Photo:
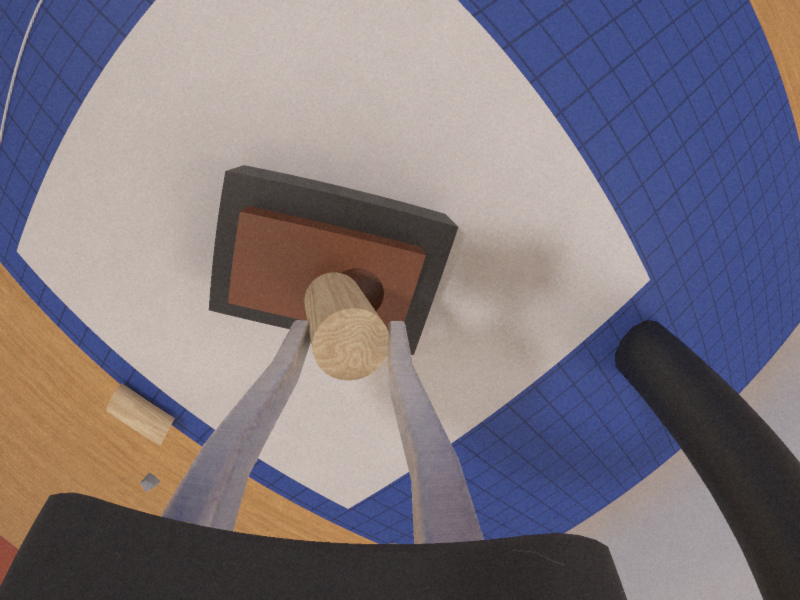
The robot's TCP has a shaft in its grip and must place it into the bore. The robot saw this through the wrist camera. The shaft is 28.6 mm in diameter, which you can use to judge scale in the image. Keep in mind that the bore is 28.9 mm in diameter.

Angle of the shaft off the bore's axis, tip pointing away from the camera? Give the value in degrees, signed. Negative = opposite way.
8
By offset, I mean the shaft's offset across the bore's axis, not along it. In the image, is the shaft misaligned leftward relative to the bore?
Yes
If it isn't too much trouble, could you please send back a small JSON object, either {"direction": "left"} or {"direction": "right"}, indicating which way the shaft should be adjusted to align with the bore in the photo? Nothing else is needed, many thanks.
{"direction": "right"}
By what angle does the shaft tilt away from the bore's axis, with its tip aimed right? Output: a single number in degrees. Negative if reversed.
-10
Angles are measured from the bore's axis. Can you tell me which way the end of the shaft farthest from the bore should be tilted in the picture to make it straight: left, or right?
Left
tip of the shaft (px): (333, 300)
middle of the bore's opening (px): (356, 294)
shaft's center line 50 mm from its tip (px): (349, 339)
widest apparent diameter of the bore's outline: 55 px
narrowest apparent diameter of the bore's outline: 50 px
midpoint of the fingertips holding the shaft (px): (348, 332)
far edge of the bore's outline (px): (353, 318)
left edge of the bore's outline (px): (329, 291)
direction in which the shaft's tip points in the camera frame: [-0.28, -0.29, 0.91]
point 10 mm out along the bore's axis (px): (356, 302)
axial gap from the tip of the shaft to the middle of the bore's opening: 11.1 mm
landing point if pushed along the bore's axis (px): (334, 291)
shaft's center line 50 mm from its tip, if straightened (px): (324, 355)
